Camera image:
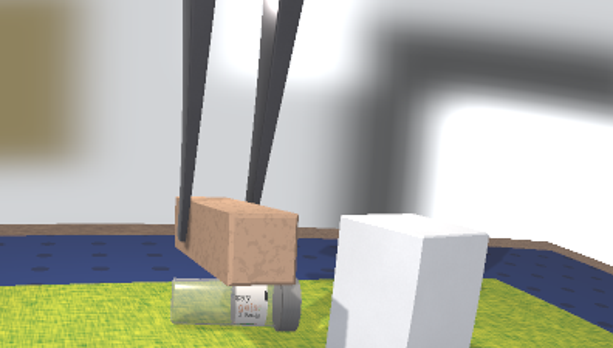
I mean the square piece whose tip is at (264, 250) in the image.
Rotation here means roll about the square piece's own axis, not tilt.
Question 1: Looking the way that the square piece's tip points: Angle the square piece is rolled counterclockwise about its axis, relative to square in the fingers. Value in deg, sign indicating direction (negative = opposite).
-6
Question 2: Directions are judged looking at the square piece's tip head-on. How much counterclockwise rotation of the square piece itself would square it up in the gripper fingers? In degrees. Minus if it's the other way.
-6
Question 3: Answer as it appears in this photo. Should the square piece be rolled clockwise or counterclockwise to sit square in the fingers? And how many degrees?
Clockwise, 6°
